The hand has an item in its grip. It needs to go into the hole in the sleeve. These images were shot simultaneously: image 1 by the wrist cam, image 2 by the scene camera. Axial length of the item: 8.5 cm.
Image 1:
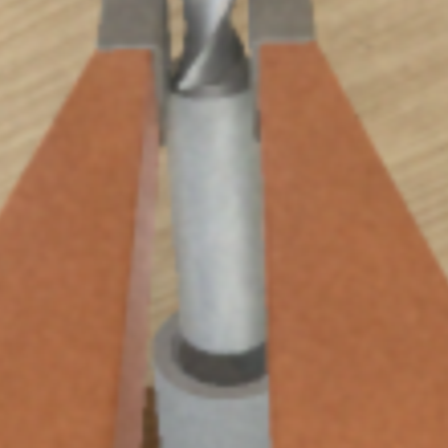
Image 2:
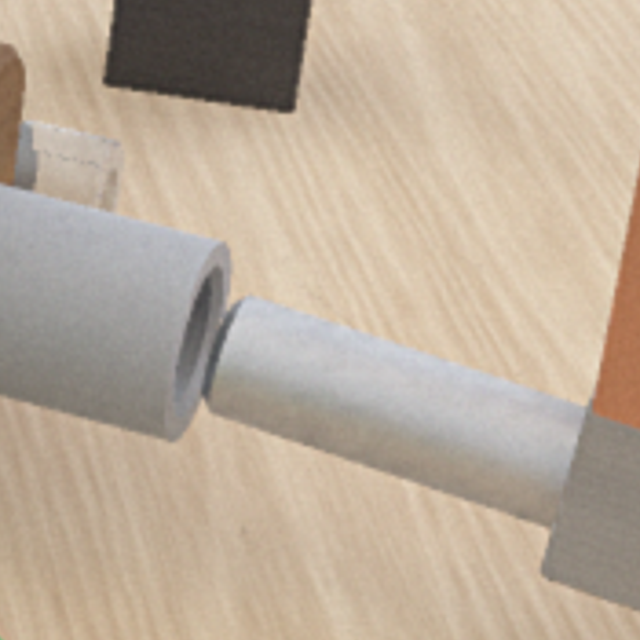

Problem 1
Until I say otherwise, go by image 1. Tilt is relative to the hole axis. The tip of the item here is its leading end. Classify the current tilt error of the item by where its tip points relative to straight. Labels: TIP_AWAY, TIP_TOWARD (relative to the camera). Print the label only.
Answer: TIP_TOWARD
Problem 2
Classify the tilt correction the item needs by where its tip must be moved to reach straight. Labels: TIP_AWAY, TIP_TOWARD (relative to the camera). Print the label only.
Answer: TIP_AWAY
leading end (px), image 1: [227, 331]
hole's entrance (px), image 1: [228, 345]
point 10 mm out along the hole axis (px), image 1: [225, 285]
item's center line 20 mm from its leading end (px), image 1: [218, 198]
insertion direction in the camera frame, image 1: [0.07, 0.84, 0.54]
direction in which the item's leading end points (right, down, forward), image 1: [0.07, 0.88, 0.47]
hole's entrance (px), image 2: [198, 341]
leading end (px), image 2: [219, 350]
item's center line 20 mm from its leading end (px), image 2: [419, 417]
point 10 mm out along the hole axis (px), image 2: [299, 368]
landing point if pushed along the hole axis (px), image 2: [198, 344]
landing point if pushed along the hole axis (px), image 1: [228, 344]
